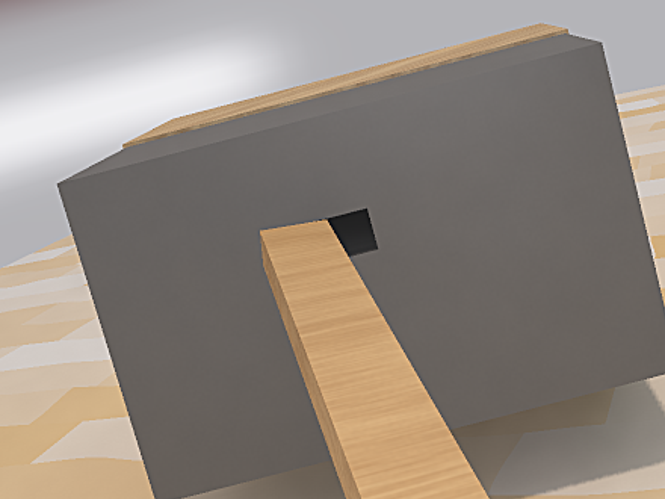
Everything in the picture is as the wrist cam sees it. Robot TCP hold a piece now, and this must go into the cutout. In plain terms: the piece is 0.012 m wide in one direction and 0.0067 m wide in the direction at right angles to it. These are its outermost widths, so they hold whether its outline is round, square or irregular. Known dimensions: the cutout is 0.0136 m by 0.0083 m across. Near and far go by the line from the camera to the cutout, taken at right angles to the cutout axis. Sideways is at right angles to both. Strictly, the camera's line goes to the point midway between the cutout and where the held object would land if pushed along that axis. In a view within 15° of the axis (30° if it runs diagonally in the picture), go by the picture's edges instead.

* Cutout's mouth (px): (337,237)
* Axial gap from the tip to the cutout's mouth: 9.2 mm

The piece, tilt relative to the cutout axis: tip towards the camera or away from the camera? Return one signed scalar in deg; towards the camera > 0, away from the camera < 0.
0.6
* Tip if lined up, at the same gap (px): (333,251)
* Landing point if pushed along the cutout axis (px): (301,229)
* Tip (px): (295,242)

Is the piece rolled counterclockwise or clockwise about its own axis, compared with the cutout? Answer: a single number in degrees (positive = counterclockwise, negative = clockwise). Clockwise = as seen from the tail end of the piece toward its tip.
-10.5

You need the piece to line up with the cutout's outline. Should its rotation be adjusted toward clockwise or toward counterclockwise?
It should be adjusted toward counterclockwise.
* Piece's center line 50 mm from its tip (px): (365,395)
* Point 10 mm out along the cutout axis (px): (333,252)
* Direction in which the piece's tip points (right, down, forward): [-0.32, -0.23, 0.92]
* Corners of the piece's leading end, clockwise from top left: (259,230), (326,219), (329,253), (263,265)
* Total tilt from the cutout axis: 19.3 deg
